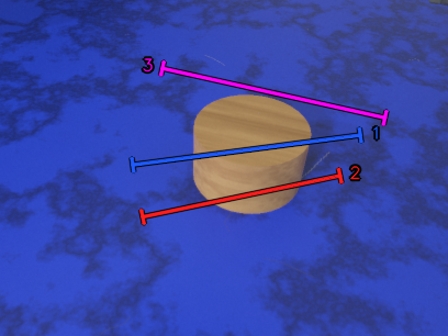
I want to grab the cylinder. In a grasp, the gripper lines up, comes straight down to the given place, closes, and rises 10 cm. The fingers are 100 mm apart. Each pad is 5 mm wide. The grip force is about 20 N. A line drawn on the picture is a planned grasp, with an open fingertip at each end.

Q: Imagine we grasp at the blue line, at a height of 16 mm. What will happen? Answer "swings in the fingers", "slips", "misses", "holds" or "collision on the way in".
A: holds
